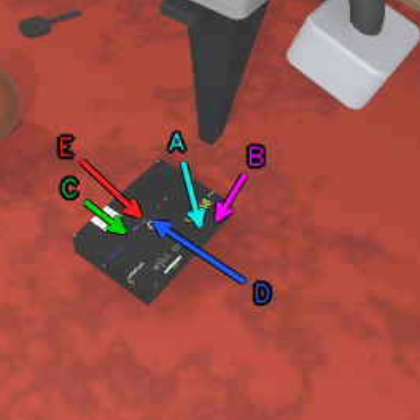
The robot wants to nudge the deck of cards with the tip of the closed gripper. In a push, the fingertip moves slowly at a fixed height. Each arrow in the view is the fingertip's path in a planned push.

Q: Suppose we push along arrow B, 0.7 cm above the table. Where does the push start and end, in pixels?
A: From (243, 176) to (218, 218)

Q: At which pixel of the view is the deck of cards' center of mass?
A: (154, 227)

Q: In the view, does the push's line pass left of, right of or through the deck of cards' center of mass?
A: Right of it

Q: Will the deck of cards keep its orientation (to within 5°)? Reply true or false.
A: false
